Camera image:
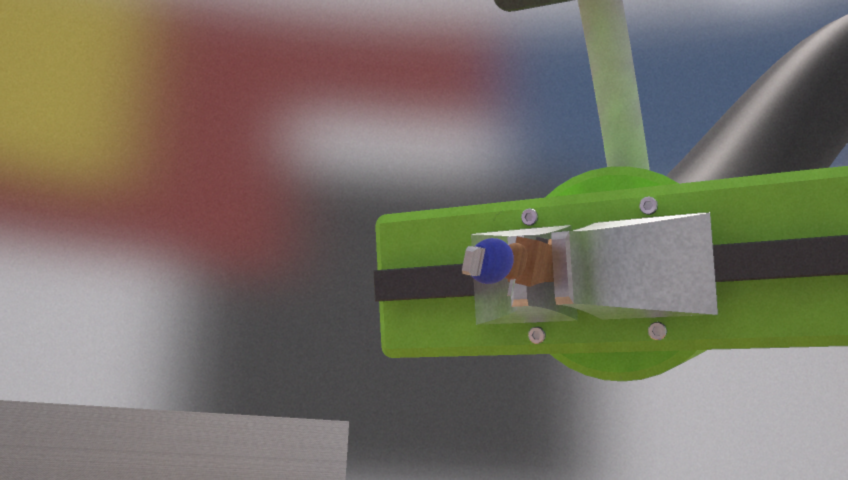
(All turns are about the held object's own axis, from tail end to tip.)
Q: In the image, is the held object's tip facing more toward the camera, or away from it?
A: Toward

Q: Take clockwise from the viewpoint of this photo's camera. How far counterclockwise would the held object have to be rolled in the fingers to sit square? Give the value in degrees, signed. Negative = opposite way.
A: 16
